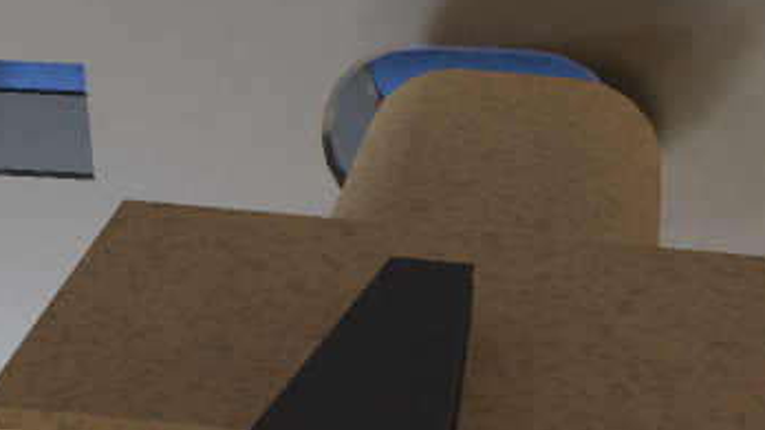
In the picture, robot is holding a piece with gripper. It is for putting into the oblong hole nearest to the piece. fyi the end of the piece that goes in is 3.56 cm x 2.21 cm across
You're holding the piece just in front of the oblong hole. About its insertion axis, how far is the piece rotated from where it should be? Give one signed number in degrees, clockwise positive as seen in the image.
+2°

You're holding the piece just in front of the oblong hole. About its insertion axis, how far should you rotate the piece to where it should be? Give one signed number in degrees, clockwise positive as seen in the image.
-2°

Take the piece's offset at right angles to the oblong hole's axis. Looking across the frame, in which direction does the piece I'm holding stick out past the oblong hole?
To the right.

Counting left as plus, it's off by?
-5.4 mm
